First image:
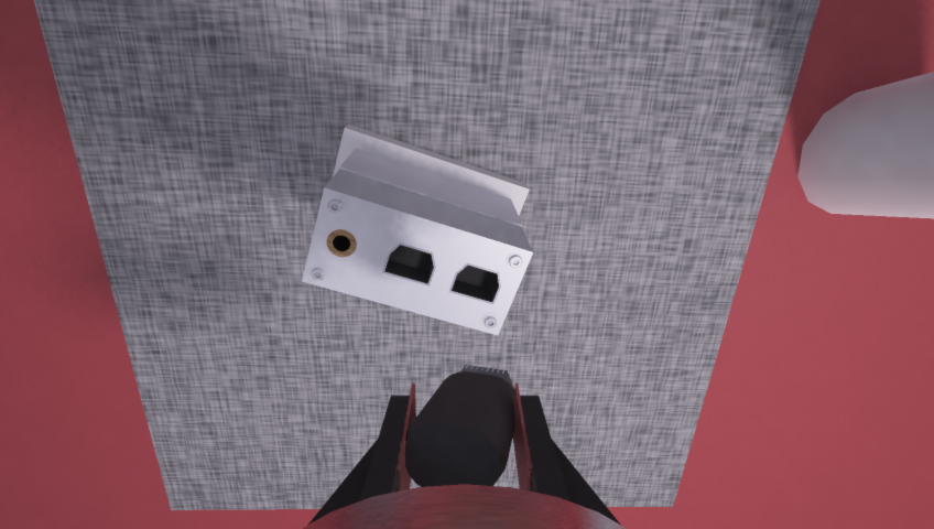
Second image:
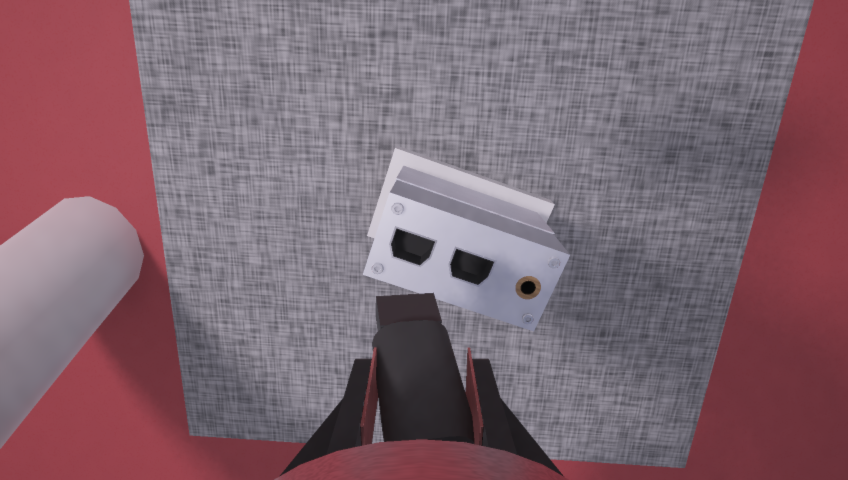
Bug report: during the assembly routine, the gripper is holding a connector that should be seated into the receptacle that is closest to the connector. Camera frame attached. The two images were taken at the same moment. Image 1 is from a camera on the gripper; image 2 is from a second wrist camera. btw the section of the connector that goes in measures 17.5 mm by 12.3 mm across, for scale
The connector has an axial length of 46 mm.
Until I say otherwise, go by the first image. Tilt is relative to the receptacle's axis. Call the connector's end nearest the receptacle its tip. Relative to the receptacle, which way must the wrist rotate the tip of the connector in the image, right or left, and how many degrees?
Left, 10 degrees
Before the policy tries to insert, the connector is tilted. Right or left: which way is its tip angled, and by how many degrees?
Right, 10 degrees
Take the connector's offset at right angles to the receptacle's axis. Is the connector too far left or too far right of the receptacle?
left
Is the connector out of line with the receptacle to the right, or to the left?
left
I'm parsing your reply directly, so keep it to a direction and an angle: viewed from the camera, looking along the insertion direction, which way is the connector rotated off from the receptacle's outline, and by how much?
counterclockwise 15°
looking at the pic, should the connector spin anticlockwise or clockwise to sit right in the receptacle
clockwise
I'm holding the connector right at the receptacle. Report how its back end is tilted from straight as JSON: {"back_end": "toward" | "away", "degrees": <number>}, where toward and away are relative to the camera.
{"back_end": "toward", "degrees": 21}
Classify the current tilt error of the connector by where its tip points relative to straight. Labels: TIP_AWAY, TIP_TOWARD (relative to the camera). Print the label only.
TIP_AWAY
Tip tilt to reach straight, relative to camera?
21° toward the camera.
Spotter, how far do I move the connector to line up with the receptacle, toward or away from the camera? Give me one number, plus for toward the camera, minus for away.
+2.1 mm
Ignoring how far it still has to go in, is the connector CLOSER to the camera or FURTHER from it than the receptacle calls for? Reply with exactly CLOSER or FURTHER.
FURTHER
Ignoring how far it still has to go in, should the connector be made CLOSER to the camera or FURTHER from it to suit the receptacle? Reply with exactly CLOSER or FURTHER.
CLOSER
